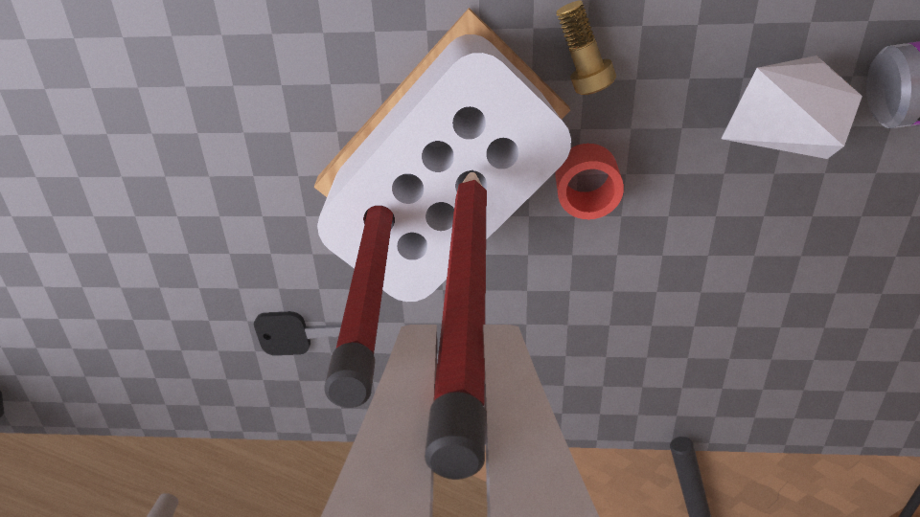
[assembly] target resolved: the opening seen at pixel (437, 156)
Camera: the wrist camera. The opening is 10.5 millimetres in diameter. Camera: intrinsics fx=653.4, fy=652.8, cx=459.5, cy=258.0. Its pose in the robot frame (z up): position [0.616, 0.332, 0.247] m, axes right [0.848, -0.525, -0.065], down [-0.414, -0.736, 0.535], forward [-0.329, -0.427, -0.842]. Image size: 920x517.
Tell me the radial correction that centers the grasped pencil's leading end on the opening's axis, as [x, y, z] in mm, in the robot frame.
[-7.1, 9.4, 0.7]

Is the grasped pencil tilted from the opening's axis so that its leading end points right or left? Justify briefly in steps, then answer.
Leading end at (472, 171)
50 mm back along its center line: (467, 245)
If it were straight, that would be at (483, 233)
The difference has a component of 17.3 px left
At about 3.94 px/mm, that's 17.3 / 3.94 = 4.4 mm
Its back end leans asin(4.4 / 50) = 5° that way, so its leading end points right
Final answer: Right

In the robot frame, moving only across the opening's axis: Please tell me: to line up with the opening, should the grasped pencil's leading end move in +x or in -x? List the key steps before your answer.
Move right ≈ -10.5 mm, along [0.89, -0.44, -0.12]
Move away from the camera ≈ -5.4 mm, along [-0.43, -0.90, 0.10]
x: -10.5 × 0.89 + -5.4 × -0.43 = -7.0 mm
Final answer: -x

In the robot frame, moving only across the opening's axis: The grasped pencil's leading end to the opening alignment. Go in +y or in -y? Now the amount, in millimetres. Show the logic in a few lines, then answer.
Move right ≈ -10.5 mm, along [0.89, -0.44, -0.12]
Move away from the camera ≈ -5.4 mm, along [-0.43, -0.90, 0.10]
y: -10.5 × -0.44 + -5.4 × -0.9 = 9.5 mm
Final answer: 9.5 mm +y

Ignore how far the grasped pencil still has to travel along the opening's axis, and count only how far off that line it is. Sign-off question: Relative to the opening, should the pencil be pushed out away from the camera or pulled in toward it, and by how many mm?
In toward the camera, 5.4 mm

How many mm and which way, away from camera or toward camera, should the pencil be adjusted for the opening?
5.4 mm toward the camera.

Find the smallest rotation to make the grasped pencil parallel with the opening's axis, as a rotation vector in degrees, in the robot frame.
[-1, 6, 0]

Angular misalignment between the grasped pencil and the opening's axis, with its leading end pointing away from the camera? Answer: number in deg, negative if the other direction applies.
-3

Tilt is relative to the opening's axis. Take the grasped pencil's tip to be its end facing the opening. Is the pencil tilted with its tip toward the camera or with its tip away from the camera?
It's tilted 3° with its tip toward the camera.

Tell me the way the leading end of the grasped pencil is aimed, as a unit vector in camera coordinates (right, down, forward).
[0.04, -0.50, 0.87]

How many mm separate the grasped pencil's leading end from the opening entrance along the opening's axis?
2.2 mm

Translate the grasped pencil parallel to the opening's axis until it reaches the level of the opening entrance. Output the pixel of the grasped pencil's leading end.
(472, 169)
